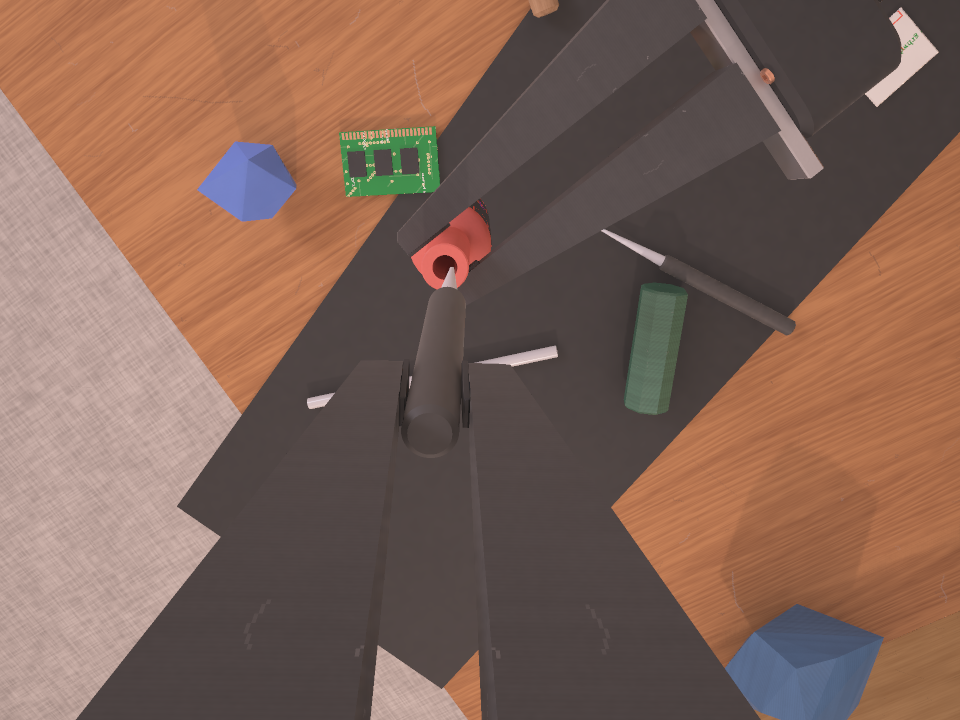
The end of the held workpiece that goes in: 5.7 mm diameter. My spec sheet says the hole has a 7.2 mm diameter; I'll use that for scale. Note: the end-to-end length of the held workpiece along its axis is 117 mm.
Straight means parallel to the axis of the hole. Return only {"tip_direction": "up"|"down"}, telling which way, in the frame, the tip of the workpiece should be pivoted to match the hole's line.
{"tip_direction": "down"}
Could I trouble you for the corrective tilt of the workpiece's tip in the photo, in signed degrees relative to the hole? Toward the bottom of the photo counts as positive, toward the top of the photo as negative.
+2°
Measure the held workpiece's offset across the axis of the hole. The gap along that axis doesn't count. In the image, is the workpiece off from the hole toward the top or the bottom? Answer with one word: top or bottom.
top
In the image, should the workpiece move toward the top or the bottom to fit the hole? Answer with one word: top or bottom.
bottom
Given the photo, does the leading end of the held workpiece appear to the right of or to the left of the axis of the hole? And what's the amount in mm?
right, 2.4 mm
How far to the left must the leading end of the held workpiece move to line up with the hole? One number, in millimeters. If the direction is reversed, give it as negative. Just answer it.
2.4
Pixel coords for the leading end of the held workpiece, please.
(452, 268)
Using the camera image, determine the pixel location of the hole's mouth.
(444, 267)
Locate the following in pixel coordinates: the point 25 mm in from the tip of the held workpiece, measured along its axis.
(449, 289)
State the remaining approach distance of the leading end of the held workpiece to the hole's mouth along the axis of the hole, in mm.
Can't tell exactly from nearly end-on: roughly 0 to 15 mm. A side view would help.
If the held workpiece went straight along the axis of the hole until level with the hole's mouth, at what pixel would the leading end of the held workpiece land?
(453, 262)
